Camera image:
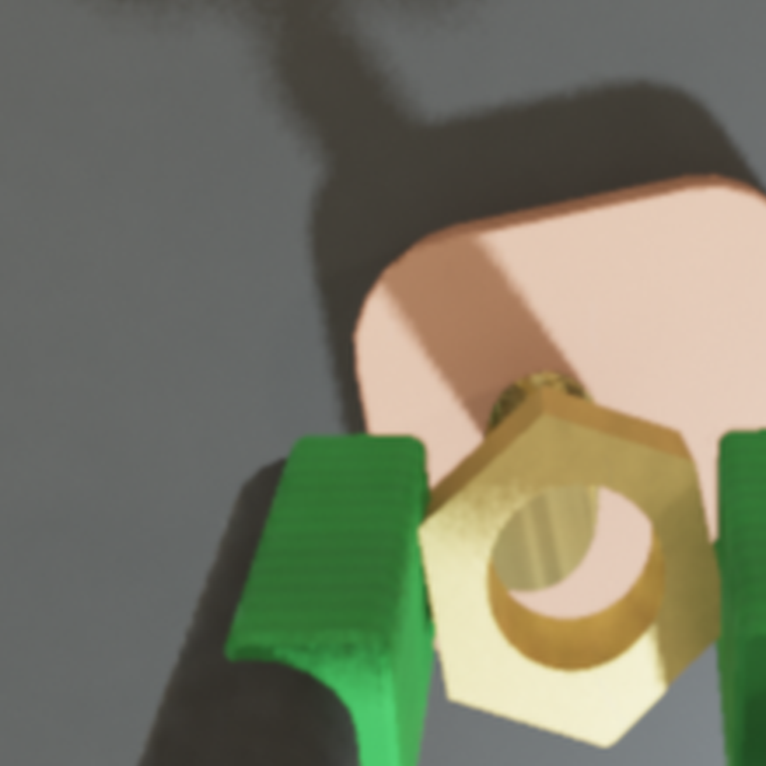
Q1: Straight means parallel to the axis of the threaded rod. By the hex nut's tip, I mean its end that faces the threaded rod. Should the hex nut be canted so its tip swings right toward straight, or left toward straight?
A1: Right
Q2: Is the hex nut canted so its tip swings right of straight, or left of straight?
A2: Left
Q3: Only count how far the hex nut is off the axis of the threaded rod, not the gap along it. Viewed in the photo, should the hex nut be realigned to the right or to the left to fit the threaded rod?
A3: Left
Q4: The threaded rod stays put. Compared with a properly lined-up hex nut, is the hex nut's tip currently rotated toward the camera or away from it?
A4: The tip is rotated 3° away from the camera.
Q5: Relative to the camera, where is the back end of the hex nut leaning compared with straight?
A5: Toward the camera
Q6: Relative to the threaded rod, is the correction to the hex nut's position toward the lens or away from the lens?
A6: Away from the lens
